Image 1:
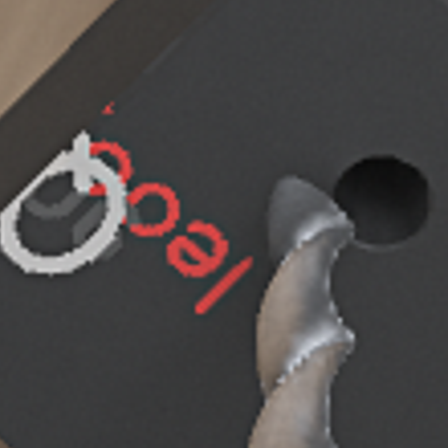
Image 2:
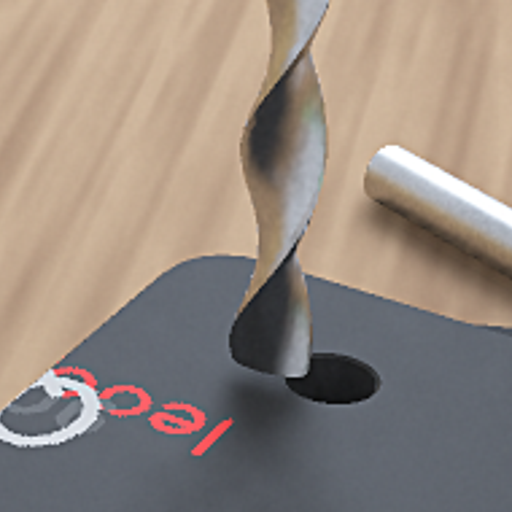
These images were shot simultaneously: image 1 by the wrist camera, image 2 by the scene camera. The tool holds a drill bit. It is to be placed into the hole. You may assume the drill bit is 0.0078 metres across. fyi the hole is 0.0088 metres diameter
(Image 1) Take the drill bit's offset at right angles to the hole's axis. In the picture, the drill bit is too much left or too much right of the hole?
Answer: Too much left
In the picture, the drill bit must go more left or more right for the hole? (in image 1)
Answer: More right
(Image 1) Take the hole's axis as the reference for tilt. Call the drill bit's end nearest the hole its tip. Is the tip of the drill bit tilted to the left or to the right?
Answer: The tip is tilted to the right.
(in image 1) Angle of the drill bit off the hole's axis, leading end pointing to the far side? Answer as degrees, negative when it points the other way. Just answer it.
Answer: 1
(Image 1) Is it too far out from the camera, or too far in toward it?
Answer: Too far in toward the camera, 0.9 mm.
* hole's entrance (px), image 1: (381,203)
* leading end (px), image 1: (311,207)
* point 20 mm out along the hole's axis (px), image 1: (392,313)
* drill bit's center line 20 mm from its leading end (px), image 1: (307,317)
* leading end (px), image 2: (269,364)
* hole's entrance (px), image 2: (331,378)
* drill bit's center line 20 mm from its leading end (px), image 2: (282,169)
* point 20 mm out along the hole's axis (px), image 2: (354,186)
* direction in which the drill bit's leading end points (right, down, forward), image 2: [-0.02, 0.79, 0.62]
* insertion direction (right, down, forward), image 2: [-0.06, 0.78, 0.62]
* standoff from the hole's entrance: 1.9 mm
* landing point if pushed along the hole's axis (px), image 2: (267,381)
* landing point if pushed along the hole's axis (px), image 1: (311,197)
